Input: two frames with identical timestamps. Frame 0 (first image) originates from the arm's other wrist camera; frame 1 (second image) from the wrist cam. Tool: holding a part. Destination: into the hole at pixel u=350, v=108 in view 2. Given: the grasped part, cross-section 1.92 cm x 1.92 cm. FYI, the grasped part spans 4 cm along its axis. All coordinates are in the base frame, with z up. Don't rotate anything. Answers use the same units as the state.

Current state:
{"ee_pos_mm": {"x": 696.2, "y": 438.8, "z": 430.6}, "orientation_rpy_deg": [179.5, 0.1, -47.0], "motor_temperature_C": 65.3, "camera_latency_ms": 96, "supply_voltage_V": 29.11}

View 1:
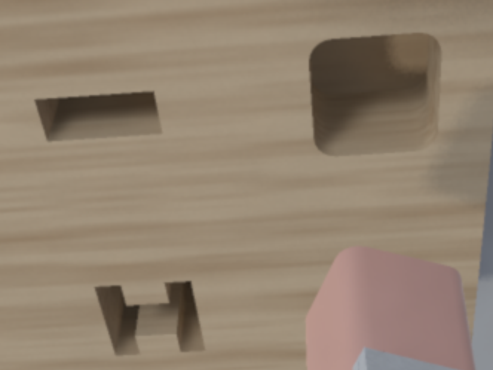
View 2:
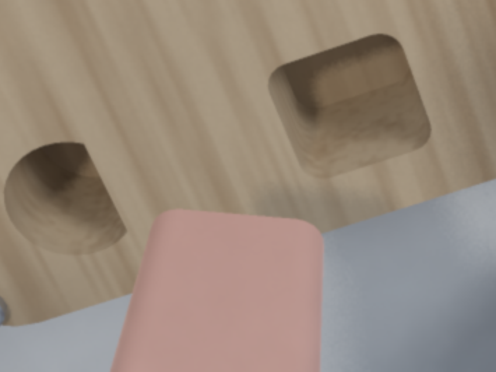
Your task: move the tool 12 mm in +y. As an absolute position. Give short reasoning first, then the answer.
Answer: Now at {"x": 696.2, "y": 438.8, "z": 430.6}
Move by {"x": 0.0, "y": 12.0, "z": 0.0}
x: 696.2 + 0.0 = 696.2
y: 438.8 + 12.0 = 450.8
z: 430.6 + 0.0 = 430.6
So: {"x": 696.2, "y": 450.8, "z": 430.6}
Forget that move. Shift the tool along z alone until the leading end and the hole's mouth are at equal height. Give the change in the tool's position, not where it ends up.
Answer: {"x": 0.0, "y": 0.0, "z": -27.3}
